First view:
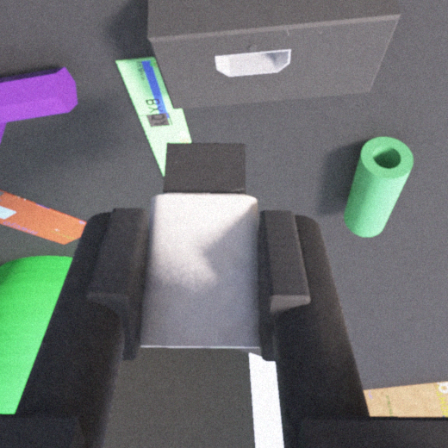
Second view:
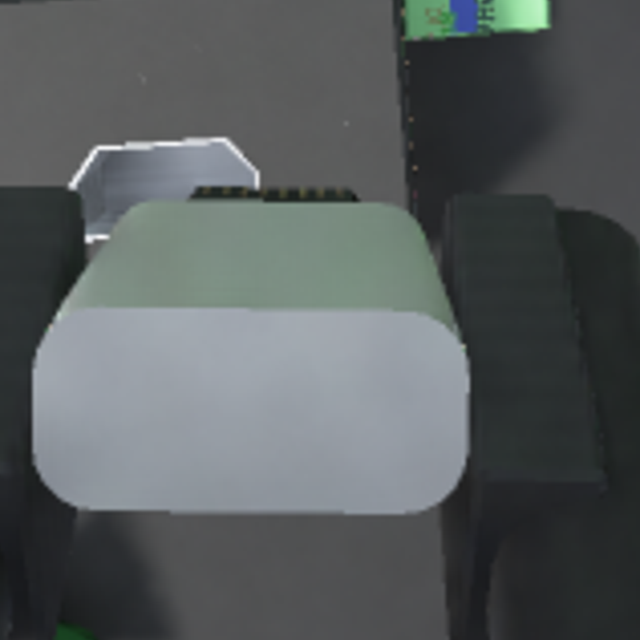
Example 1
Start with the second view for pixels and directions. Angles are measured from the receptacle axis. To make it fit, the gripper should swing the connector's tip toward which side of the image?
Right
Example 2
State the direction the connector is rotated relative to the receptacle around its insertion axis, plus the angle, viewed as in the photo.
clockwise, 5°
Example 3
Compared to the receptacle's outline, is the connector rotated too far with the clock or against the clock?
with
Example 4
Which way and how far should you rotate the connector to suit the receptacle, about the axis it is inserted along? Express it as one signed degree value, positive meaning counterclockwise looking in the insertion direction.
+5°
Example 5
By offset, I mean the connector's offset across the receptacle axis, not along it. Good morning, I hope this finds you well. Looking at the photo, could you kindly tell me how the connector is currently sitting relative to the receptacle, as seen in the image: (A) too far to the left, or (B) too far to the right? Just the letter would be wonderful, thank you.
B
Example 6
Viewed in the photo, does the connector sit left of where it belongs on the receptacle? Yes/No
No
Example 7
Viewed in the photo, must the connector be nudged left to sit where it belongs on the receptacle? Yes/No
Yes
